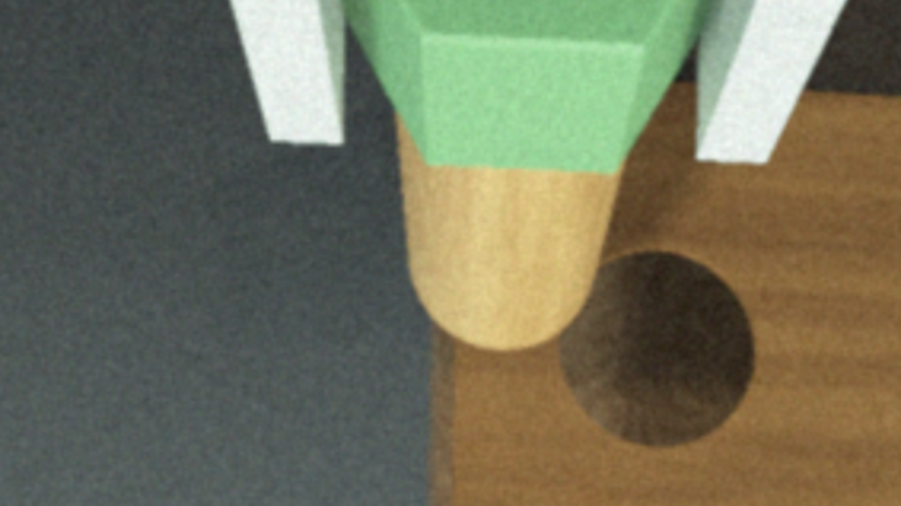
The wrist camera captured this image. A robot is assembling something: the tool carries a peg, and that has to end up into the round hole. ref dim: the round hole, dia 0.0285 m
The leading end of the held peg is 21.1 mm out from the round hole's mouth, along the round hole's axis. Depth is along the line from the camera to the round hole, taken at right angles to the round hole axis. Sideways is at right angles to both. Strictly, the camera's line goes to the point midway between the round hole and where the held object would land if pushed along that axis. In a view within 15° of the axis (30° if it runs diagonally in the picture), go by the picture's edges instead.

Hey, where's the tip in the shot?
(502, 256)
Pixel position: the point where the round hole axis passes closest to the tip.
(684, 308)
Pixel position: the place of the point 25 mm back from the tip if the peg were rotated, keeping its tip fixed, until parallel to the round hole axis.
(519, 194)
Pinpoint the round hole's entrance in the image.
(658, 347)
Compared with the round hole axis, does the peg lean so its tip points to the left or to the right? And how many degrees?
3 degrees right
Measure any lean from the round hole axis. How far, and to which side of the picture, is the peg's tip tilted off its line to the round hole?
3° to the right
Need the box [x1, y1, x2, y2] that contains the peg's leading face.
[409, 163, 594, 349]
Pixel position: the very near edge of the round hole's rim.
(616, 437)
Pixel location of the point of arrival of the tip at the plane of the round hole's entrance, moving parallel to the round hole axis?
(491, 299)
